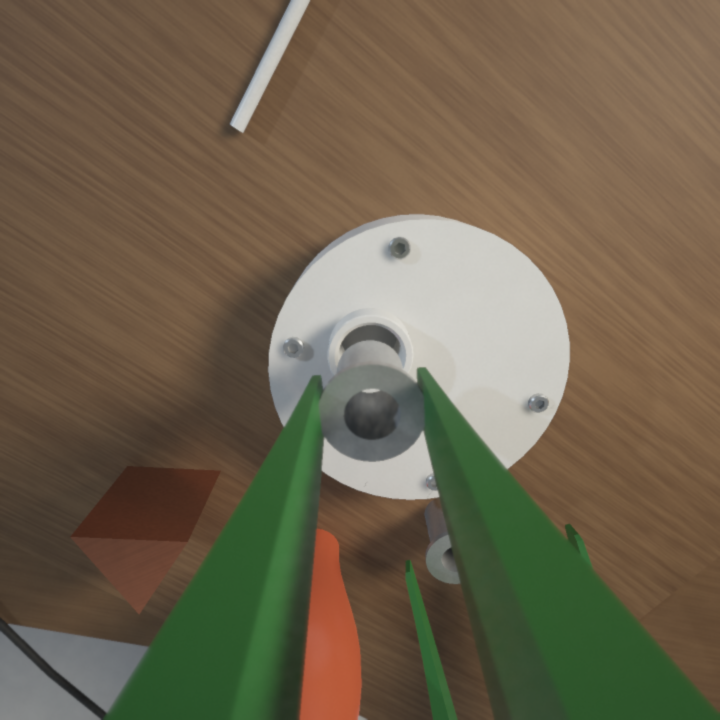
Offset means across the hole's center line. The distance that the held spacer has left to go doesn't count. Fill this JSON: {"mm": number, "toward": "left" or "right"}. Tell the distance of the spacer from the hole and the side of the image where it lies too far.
{"mm": 0.6, "toward": "left"}
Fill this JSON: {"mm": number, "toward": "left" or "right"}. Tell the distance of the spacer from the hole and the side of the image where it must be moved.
{"mm": 0.6, "toward": "right"}
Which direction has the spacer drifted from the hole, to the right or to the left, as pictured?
It has drifted to the left.
